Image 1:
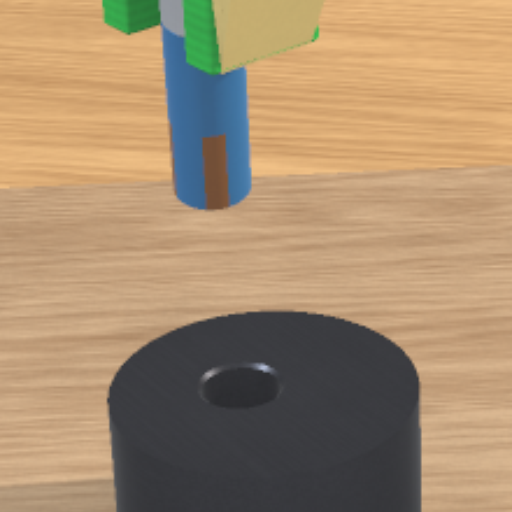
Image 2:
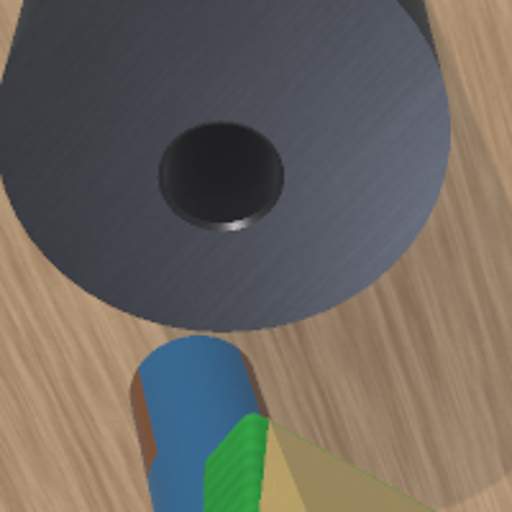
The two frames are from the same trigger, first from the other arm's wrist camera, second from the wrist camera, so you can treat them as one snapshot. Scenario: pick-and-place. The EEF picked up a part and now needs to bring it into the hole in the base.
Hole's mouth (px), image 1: [240, 385]
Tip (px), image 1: [212, 188]
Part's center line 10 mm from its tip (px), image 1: [208, 128]
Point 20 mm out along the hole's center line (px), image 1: [234, 258]
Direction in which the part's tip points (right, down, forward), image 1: [-0.01, 0.81, 0.59]
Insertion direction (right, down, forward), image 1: [0.01, 0.90, 0.43]
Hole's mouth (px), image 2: [221, 177]
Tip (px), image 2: [192, 387]
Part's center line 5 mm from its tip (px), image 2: [202, 421]
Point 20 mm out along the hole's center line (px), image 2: [219, 292]
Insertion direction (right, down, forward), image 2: [0.00, -0.53, 0.85]
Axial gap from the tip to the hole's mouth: 29.2 mm
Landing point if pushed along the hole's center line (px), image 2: [199, 207]
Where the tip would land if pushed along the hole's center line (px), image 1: [223, 374]
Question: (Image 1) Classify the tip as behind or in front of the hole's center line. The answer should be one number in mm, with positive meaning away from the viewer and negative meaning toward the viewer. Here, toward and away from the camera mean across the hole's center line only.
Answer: 3.1
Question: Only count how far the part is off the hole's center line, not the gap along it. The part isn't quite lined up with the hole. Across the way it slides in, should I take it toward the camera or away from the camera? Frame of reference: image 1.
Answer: toward
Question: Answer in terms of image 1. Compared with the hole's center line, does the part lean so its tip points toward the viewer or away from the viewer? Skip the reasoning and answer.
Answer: Away
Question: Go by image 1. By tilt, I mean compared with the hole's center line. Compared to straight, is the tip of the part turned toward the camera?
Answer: No
